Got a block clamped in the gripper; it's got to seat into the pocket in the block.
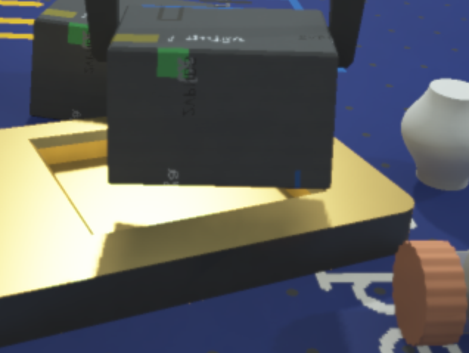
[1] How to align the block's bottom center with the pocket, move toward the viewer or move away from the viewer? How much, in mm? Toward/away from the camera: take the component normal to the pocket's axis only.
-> Away, 13 mm
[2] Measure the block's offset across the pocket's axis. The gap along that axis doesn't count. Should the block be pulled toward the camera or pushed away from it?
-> pushed
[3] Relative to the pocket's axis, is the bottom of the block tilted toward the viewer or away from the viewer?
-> Toward
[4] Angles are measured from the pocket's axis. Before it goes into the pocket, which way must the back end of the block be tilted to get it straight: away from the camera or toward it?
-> The back end must be tilted 3° toward the camera.
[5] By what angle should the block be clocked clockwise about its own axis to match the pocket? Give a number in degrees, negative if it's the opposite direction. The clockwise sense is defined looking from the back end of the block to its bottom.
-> -28
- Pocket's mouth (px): [174, 164]
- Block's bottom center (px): [220, 154]
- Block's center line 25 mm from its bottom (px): [224, 35]
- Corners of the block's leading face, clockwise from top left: [128, 124], [313, 128], [327, 189], [110, 185]
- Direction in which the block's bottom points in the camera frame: [-0.04, 0.98, 0.20]
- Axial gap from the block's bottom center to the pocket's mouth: 10 mm
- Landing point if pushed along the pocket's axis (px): [216, 197]
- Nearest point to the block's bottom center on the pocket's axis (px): [177, 124]
